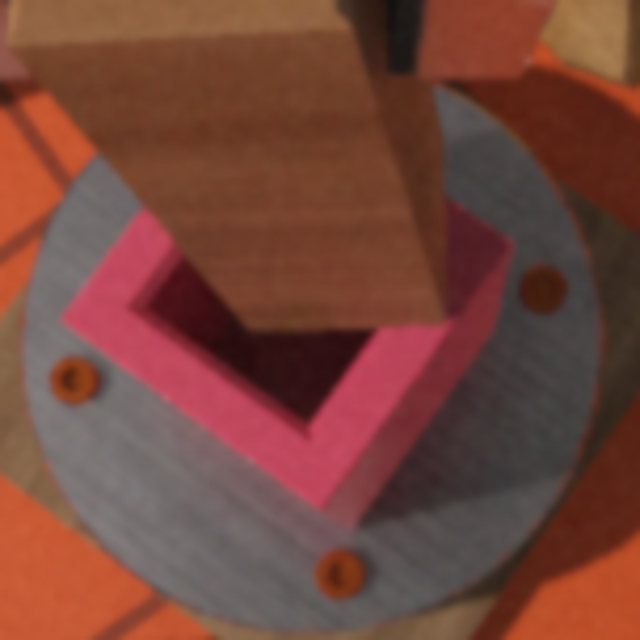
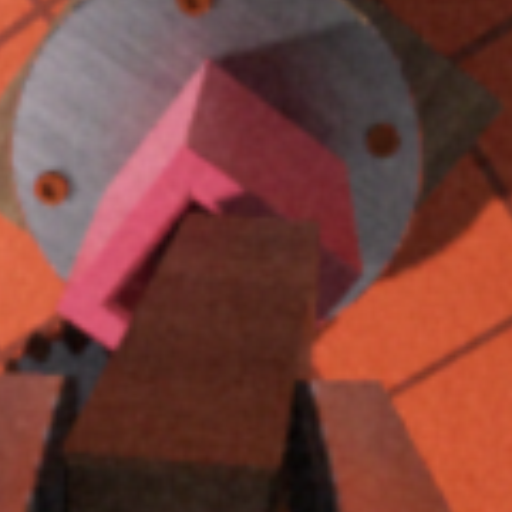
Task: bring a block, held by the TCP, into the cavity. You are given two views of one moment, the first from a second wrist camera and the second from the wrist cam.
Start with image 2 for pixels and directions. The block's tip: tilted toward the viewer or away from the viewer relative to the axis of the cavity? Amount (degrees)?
Away, 3°
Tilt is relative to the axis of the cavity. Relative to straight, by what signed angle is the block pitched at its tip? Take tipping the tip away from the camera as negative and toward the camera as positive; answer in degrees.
-3°
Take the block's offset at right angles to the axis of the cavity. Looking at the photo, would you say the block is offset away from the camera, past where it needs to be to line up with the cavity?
No
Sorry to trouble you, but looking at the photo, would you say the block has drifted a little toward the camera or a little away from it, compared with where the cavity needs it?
toward
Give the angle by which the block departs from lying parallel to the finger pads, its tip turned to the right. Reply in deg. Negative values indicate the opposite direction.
8
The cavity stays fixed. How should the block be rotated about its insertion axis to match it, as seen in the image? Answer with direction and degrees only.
clockwise 36 degrees
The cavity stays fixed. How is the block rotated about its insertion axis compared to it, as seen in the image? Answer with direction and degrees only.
counterclockwise 36 degrees
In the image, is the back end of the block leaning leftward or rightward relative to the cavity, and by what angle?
Leftward, 4°
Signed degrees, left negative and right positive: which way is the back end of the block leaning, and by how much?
-4°
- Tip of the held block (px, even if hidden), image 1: (349, 235)
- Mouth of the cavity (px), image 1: (285, 281)
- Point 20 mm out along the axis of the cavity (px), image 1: (267, 242)
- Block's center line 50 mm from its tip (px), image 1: (267, 61)
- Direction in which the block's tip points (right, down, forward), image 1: [0.13, 0.29, 0.95]
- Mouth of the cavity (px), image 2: (207, 293)
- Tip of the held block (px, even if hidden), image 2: (252, 279)
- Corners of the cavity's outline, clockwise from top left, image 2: (193, 199), (305, 282), (220, 381), (110, 303)
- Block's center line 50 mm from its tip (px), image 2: (209, 418)
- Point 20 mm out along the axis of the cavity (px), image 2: (199, 347)
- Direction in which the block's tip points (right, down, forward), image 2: [0.15, -0.35, 0.93]
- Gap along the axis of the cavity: 3.6 mm
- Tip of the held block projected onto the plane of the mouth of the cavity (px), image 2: (252, 270)
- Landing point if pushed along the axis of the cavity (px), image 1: (351, 242)
